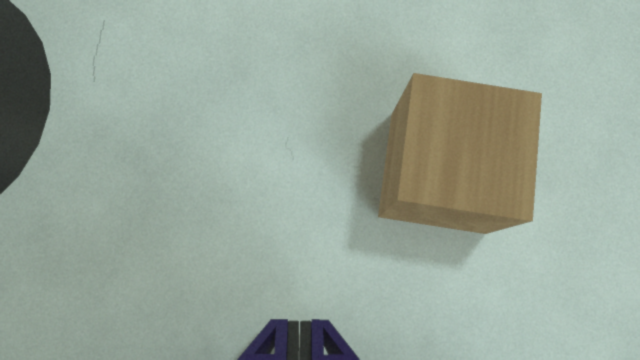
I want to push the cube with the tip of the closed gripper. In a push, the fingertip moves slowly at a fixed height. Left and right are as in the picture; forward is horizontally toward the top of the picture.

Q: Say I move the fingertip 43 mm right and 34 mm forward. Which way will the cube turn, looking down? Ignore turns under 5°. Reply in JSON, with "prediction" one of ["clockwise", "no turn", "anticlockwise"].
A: {"prediction": "anticlockwise"}
